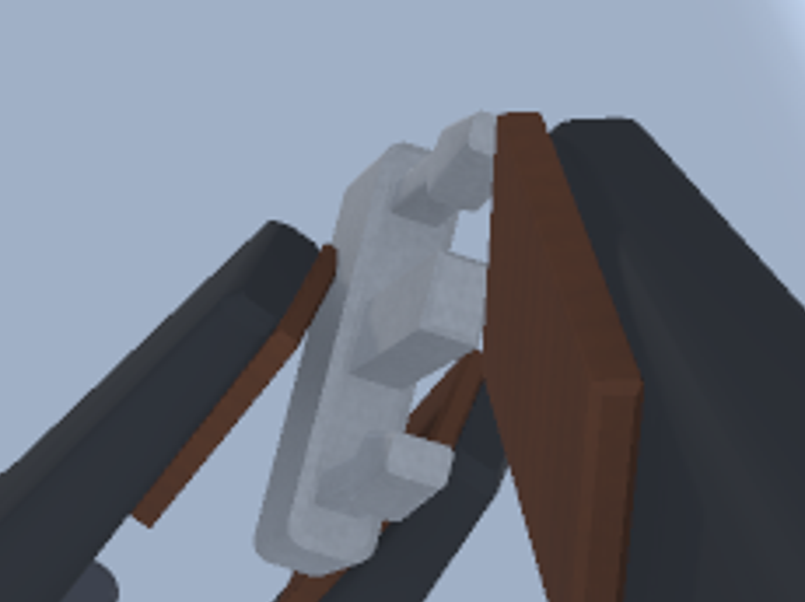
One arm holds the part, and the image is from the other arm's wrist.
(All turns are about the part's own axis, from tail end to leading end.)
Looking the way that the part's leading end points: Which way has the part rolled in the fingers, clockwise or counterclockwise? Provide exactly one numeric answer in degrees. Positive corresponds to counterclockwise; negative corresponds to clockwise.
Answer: -19
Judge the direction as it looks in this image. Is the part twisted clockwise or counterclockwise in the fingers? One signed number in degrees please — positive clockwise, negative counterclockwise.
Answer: -19
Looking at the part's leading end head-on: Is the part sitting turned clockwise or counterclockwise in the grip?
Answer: Counterclockwise
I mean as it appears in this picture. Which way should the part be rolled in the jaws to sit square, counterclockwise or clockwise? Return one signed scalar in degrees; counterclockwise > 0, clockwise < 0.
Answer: -19
